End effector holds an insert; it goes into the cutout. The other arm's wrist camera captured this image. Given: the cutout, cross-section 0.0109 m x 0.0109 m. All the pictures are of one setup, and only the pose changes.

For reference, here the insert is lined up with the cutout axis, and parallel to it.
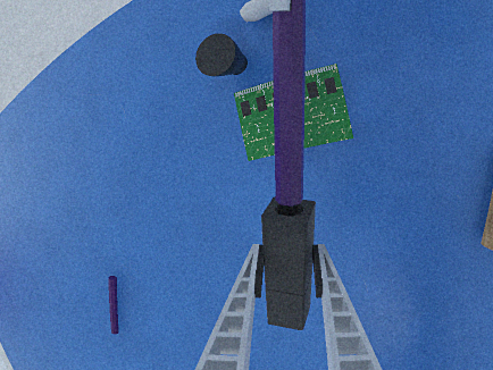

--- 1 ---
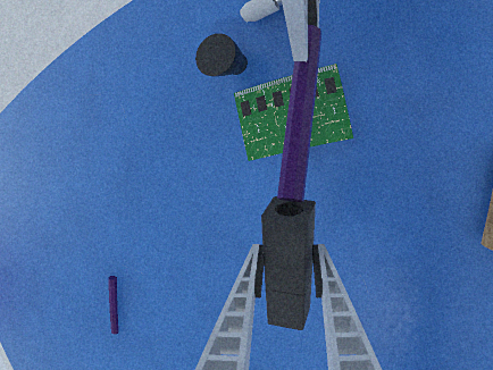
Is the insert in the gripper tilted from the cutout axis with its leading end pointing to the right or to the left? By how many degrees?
7° left
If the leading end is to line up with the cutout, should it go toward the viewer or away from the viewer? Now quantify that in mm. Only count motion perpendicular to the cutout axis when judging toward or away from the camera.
1.9 mm toward
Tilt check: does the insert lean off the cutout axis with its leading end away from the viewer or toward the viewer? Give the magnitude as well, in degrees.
34° toward
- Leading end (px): (290, 199)
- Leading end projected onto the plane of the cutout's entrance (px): (290, 206)
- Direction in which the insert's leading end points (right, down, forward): [-0.12, 0.99, 0.01]

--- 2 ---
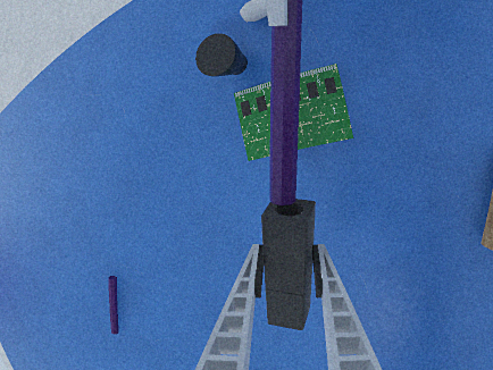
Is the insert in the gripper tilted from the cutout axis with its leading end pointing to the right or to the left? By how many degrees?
2° left
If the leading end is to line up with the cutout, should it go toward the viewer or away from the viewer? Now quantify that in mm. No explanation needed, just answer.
6.1 mm toward
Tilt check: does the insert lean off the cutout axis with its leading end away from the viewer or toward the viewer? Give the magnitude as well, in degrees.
5° toward
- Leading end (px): (282, 200)
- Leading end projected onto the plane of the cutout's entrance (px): (282, 201)
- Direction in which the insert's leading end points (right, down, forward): [-0.03, 0.87, 0.49]

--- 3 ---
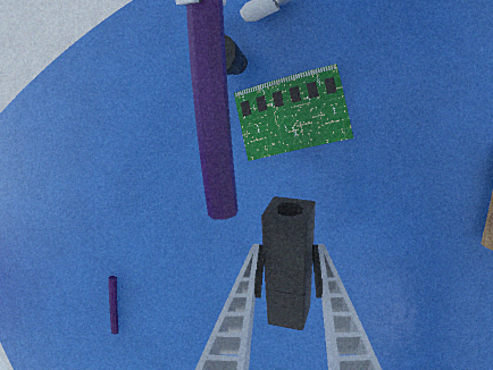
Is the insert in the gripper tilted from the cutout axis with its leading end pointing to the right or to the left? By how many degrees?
1° right
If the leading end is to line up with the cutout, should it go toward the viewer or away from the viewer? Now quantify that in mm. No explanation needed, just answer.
13.5 mm away
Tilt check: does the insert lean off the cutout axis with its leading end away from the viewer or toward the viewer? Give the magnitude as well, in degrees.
3° toward
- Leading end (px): (223, 213)
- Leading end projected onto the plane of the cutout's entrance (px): (225, 230)
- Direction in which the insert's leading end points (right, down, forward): [0.02, 0.85, 0.52]

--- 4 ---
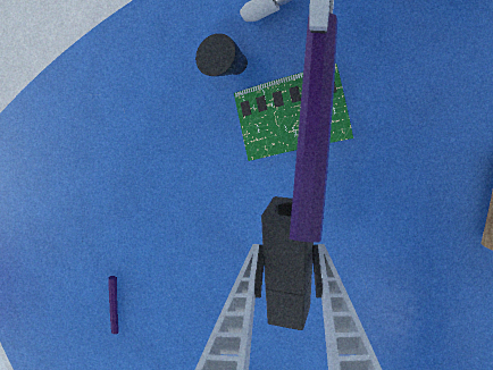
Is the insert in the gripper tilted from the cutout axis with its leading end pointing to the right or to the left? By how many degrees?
4° left
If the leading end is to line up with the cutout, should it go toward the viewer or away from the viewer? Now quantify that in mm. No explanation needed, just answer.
25.8 mm away
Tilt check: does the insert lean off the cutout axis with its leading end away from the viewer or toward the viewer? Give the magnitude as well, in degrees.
27° toward
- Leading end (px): (305, 239)
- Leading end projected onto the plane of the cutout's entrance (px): (305, 246)
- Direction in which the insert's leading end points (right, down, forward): [-0.08, 0.99, 0.12]
